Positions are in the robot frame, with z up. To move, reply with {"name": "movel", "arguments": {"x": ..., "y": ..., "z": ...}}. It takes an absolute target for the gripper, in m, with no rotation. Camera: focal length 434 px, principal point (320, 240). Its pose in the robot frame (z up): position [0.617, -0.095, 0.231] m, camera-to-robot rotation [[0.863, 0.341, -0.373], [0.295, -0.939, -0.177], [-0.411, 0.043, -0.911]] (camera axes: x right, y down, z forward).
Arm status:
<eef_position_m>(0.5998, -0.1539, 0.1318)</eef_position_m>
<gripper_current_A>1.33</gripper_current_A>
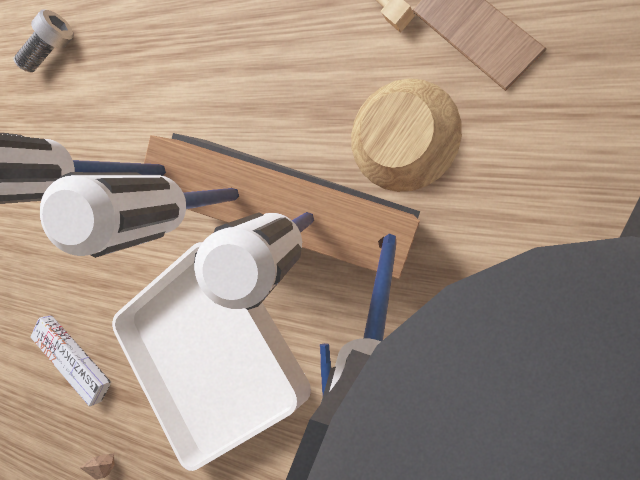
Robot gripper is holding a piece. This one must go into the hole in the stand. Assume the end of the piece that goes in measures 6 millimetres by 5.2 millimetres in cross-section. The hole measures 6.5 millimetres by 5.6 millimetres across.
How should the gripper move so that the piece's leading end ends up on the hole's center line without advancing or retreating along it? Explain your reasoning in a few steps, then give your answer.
Now at (0.5998, -0.1539, 0.1318)
Move by (-0.0011, -0.0038, 0.0004)
x: 0.5998 - 0.0011 = 0.5987
y: -0.1539 - 0.0038 = -0.1577
z: 0.1318 + 0.0004 = 0.1322
Final answer: {"name": "movel", "arguments": {"x": 0.5987, "y": -0.1577, "z": 0.1322}}
